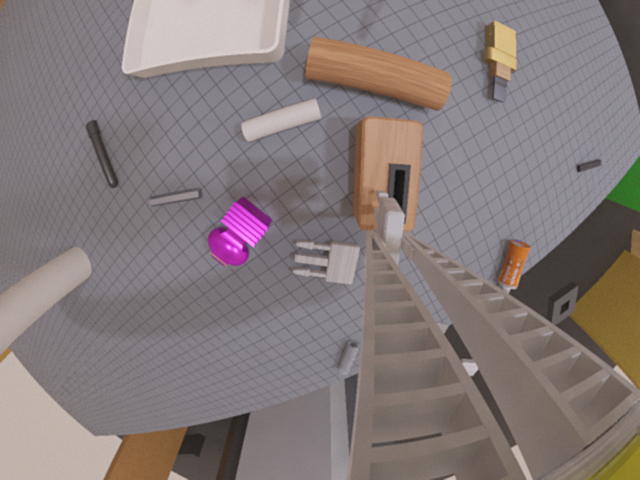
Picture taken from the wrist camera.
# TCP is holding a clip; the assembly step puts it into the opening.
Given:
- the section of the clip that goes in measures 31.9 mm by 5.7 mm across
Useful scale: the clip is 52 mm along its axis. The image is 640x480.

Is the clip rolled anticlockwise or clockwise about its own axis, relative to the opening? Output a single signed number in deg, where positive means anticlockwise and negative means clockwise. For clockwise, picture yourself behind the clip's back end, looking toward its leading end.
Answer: 1

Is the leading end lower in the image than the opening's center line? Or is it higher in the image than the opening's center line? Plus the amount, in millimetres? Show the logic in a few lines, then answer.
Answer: Leading end at (378, 211), opening at (398, 194)
Gap along the axis ≈ 3.7 mm
Pushed straight in, it lands at (377, 210)
Its miss has a component of 16.2 px toward the bottom of the picture
Scale that way ≈ 1.48 px/mm
Offset = 16.2 / 1.48 = 10.9 mm
=> Lower, 10.9 mm

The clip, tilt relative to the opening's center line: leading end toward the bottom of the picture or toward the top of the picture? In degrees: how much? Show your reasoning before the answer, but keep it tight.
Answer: Leading end at (378, 211)
50 mm back along its center line: (391, 247)
If it were straight, that would be at (399, 239)
The difference has a component of 7.8 px toward the bottom of the picture
At about 1.99 px/mm, that's 7.8 / 1.99 = 3.9 mm
Its back end leans asin(3.9 / 50) = 4° that way, so its leading end points toward the top of the picture
=> Up, 4°

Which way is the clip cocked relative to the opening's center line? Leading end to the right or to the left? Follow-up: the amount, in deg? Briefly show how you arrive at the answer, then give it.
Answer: Leading end at (378, 211)
50 mm back along its center line: (391, 247)
If it were straight, that would be at (399, 239)
The difference has a component of 7.2 px to the left
At about 2.02 px/mm, that's 7.2 / 2.02 = 3.6 mm
Its back end leans asin(3.6 / 50) = 4° that way, so its leading end points to the right
=> Right, 4°

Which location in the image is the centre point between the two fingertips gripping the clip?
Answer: (386, 236)

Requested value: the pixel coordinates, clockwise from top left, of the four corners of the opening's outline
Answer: (395, 169), (405, 169), (401, 219), (391, 218)

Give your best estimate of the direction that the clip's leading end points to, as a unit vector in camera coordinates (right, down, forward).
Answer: [0.08, -0.43, 0.90]

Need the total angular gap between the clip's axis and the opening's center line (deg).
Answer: 6°
